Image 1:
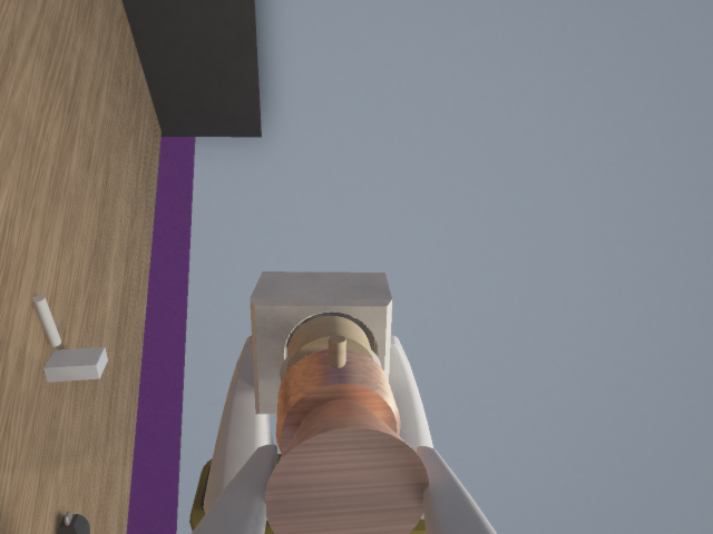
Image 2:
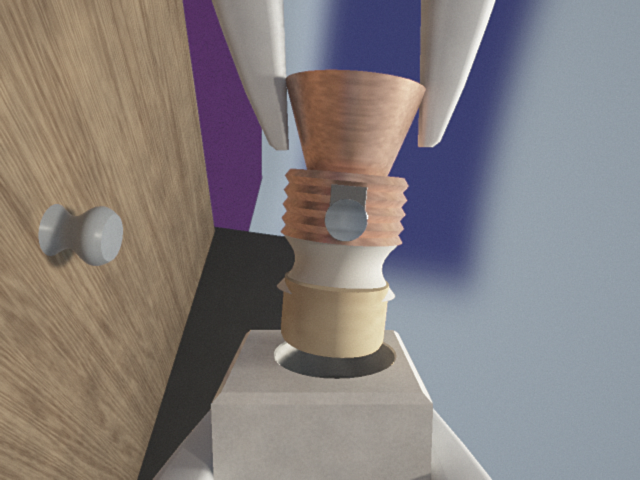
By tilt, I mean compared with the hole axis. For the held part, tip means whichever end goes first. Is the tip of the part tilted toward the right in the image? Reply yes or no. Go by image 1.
no
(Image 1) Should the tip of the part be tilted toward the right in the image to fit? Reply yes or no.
yes
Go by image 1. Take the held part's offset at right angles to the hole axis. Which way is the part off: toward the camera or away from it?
Toward the camera, 3 mm.
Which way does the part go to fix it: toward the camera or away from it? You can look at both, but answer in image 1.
Away from the camera, 3 mm.
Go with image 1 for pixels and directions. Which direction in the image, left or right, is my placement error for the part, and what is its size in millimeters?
Left, 1 mm
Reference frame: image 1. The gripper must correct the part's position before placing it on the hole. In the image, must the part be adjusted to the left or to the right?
To the right
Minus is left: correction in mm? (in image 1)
1 mm
